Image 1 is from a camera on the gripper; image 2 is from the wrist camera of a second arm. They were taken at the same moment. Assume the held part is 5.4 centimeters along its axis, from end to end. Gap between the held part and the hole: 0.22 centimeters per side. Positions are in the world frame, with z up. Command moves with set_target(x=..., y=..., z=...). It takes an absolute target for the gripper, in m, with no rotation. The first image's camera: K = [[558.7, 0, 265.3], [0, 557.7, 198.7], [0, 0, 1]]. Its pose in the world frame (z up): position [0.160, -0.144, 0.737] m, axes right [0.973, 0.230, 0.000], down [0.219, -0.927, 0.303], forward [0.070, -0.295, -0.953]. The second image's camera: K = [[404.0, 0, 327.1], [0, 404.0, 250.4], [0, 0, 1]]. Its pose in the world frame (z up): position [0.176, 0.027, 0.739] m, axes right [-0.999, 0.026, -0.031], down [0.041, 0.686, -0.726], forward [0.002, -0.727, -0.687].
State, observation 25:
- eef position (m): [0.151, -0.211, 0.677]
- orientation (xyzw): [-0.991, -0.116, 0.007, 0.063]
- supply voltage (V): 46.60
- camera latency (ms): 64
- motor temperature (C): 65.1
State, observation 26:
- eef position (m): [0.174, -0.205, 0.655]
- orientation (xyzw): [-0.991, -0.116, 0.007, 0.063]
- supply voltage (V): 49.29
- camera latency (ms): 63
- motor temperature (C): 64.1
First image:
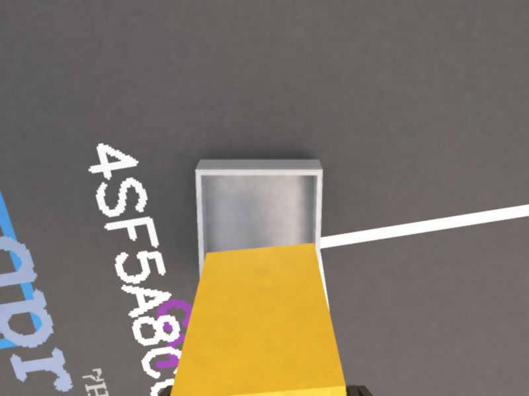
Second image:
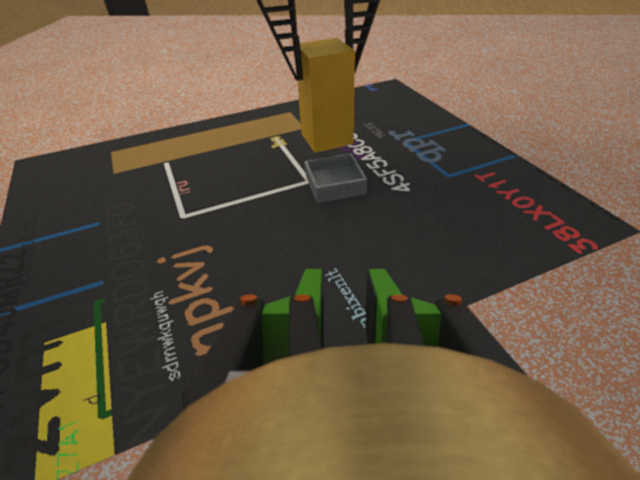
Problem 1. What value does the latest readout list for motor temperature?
64.1 C
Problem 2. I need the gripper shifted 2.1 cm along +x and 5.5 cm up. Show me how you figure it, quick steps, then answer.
Now at [0.174, -0.205, 0.655]
Move by [0.021, 0.000, 0.055]
x: 0.174 + 0.021 = 0.195
y: -0.205 + 0.000 = -0.205
z: 0.655 + 0.055 = 0.710
Final answer: set_target(x=0.195, y=-0.205, z=0.710)
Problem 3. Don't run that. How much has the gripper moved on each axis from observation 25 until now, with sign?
[0.023, 0.006, -0.022]
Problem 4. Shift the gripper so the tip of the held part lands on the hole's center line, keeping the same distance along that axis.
set_target(x=0.170, y=-0.194, z=0.655)
